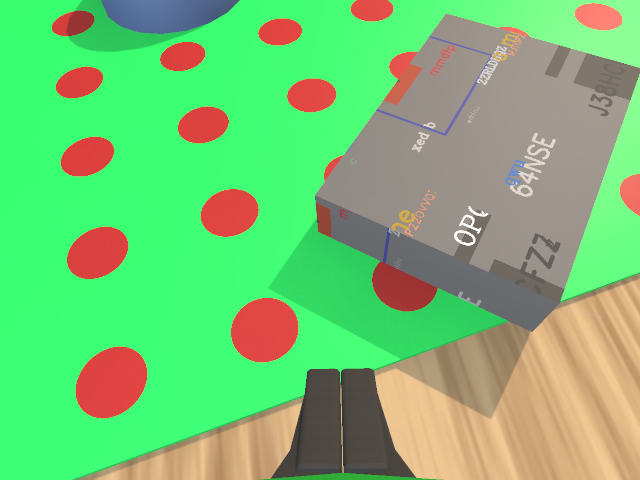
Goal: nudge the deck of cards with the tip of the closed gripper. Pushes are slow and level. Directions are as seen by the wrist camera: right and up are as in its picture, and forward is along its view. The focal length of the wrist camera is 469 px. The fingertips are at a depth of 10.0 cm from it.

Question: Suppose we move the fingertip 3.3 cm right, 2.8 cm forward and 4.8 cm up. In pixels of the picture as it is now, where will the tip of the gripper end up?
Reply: (457, 193)

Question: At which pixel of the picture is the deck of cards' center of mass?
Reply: (482, 148)

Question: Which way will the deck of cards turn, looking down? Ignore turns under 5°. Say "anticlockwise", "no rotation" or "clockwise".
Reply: no rotation
